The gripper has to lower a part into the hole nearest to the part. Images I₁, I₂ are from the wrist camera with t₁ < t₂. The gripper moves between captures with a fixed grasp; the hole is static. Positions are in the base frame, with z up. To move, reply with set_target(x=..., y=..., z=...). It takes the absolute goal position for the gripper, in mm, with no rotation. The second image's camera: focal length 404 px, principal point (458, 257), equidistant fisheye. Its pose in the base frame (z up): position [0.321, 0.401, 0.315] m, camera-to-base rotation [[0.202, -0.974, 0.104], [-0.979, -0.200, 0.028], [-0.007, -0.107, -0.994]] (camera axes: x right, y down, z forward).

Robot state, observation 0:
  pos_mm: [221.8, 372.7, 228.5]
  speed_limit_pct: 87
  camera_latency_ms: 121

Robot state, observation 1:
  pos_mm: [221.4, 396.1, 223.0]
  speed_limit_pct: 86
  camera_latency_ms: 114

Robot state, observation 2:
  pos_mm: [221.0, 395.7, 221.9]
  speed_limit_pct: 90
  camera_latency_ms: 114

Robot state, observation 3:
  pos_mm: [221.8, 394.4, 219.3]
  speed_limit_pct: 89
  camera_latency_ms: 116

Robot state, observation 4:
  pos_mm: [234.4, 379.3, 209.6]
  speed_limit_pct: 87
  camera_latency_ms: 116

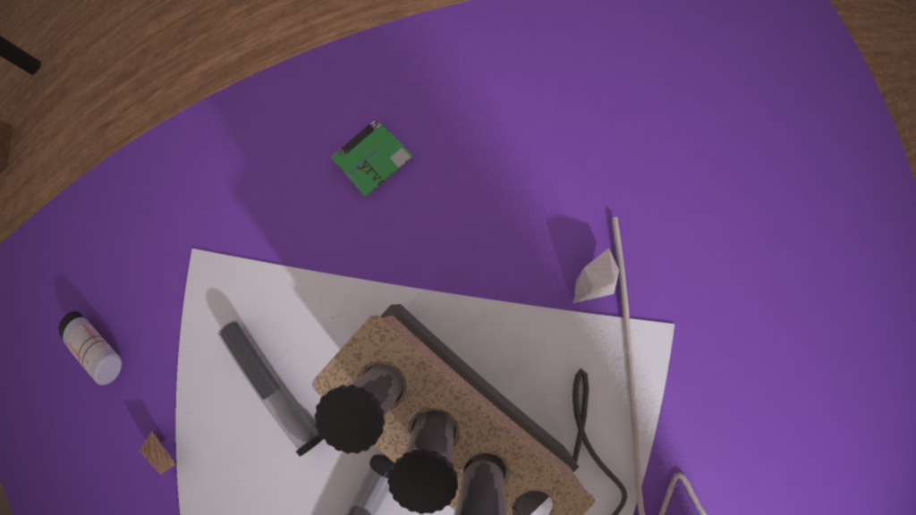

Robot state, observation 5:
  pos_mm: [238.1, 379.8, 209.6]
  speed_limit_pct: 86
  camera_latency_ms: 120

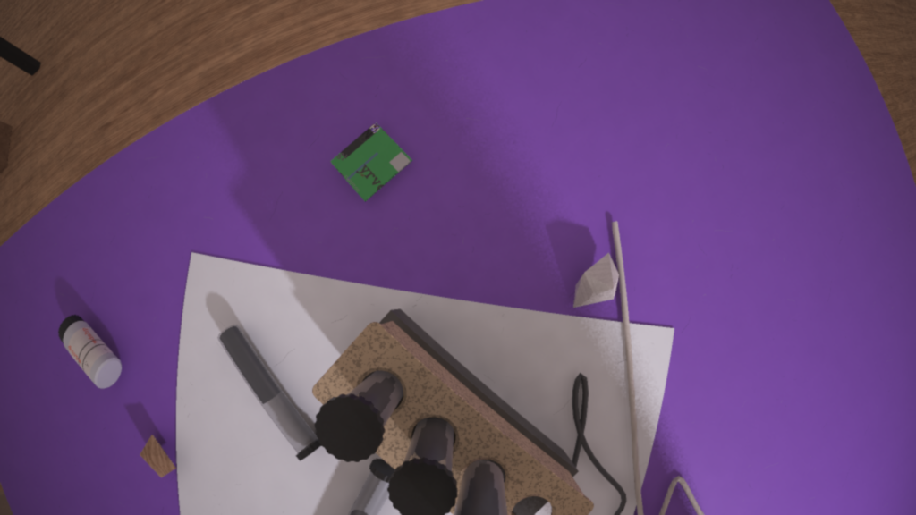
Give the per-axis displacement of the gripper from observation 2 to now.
[17.1, -15.9, -12.3]
